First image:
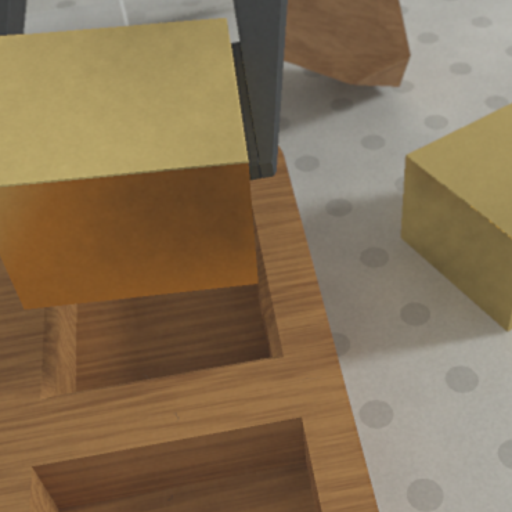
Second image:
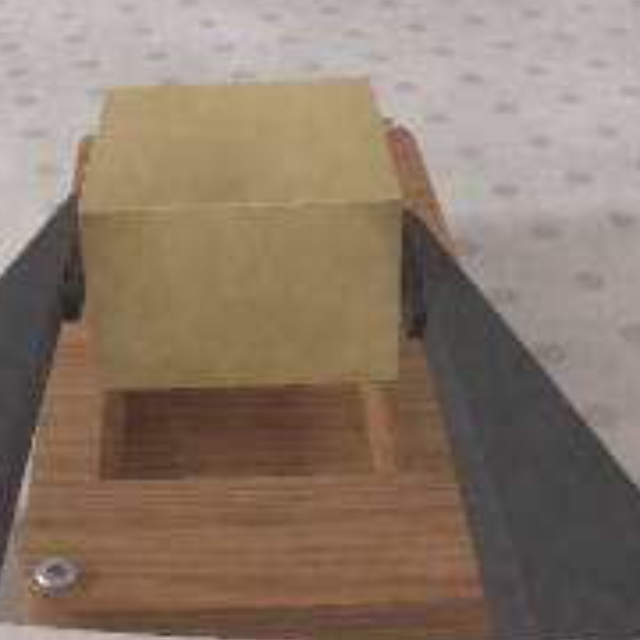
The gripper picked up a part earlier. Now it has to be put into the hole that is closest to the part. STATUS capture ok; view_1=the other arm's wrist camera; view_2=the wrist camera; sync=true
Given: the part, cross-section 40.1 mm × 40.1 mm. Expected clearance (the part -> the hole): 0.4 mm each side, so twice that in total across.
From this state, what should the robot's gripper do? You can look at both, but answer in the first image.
Swing the part's top 2 degrees farther from the camera, pivoting on its leading end. Turn it 2 degrees counterclockwise, as seen from its top. Move the part 1 mm left and 3 mm closer to the camera. Then push it straight in.
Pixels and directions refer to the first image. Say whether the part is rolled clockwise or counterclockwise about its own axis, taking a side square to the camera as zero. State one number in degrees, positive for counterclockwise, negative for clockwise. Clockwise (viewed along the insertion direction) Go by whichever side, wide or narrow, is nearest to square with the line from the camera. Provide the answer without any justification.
-8
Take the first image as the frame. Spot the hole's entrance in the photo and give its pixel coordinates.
[156, 290]
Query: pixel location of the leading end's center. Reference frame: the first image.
[141, 216]
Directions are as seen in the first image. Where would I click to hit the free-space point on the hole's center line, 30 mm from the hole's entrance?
[122, 173]
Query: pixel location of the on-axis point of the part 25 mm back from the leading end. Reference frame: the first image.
[115, 106]
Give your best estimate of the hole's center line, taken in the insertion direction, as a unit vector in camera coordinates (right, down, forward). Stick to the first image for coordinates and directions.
[0.05, 0.65, 0.76]
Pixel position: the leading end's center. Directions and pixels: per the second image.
[246, 307]
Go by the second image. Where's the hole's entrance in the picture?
[248, 382]
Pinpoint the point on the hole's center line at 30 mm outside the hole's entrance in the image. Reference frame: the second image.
[250, 216]
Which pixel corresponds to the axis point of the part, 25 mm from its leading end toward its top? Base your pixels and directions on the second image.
[239, 153]
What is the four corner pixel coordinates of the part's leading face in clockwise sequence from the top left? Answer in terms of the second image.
[121, 245], [370, 236], [397, 381], [97, 391]
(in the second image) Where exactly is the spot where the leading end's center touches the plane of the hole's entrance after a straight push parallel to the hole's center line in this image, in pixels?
[245, 396]
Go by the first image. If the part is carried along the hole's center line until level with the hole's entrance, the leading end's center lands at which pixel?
[158, 277]
